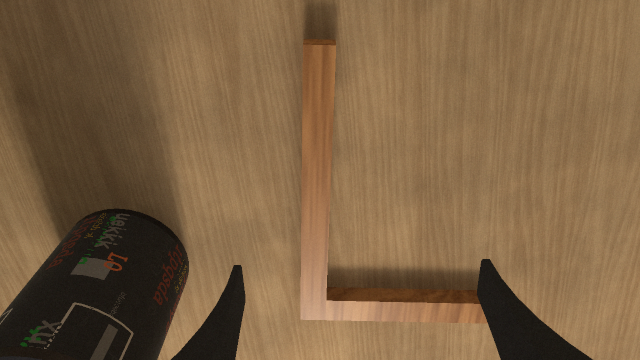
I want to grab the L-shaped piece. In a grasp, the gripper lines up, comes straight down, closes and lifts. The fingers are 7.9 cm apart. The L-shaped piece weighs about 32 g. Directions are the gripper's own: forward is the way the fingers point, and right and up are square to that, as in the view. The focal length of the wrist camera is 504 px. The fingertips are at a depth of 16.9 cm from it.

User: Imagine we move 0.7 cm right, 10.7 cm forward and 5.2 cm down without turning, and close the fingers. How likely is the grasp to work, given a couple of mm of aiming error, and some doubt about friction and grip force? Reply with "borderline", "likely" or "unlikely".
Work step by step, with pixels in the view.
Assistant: Open fingertips: (291, 235) and (429, 231)
Their height above the table: 0.6 cm
Way in: clear.
The fingers overlap it by 0.6 cm from their tips.
Width at the pads: 1.5 cm
Once gripped, the pads press on it head-on.
Weight: about 32 g
Center of mass: (353, 240), 2.2 cm horizontally from the middle of where it's gripped
The pads can hold that.
Answer: likely

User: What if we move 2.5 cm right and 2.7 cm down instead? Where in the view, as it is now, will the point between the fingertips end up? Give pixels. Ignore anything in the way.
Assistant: (428, 337)

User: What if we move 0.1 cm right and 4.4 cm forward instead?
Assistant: (356, 211)
